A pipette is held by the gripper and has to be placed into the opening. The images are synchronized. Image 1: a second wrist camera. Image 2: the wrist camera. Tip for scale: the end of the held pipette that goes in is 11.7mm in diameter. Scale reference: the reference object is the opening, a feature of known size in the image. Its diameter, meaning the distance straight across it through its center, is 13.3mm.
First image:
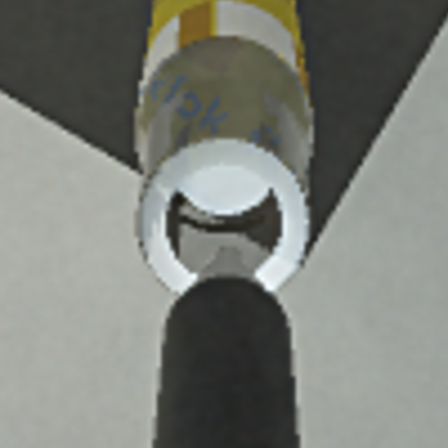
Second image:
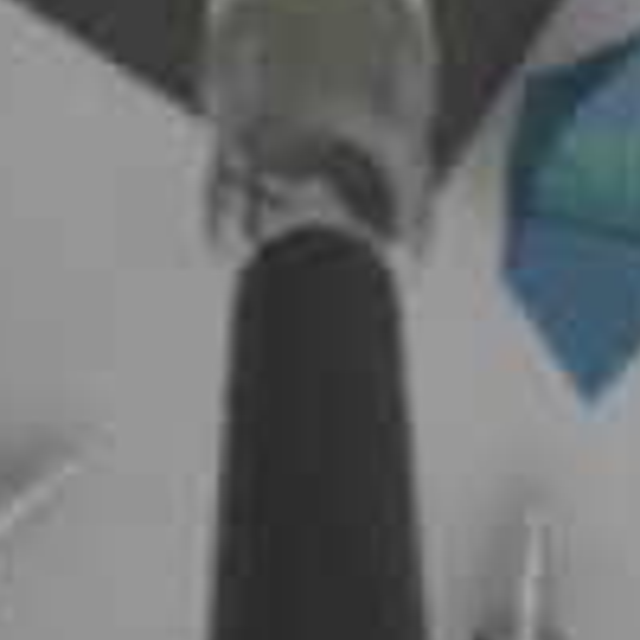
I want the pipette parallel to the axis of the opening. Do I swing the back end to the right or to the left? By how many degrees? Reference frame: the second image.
0°

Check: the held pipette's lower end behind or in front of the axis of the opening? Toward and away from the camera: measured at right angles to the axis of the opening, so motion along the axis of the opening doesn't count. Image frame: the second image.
in front

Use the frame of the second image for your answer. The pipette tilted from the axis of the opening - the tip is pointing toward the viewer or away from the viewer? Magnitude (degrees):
toward, 1°

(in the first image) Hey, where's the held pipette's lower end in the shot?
(227, 256)

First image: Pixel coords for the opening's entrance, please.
(224, 223)

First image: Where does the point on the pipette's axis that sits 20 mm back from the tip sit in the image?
(227, 342)

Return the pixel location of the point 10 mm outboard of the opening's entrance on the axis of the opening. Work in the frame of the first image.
(223, 262)

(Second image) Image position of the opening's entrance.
(319, 210)

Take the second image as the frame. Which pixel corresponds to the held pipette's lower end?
(315, 191)

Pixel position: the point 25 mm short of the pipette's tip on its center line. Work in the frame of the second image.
(316, 345)

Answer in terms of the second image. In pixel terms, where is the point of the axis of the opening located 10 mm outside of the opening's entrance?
(319, 265)

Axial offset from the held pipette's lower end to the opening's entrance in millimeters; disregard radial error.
2.4 mm

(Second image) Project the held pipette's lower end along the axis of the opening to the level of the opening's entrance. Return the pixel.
(315, 179)

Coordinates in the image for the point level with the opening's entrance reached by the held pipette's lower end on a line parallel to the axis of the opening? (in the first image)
(227, 247)

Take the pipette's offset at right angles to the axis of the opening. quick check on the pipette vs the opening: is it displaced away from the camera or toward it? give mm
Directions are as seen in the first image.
away from the camera, 2.7 mm

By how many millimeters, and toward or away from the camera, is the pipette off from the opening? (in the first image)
2.7 mm away from the camera.
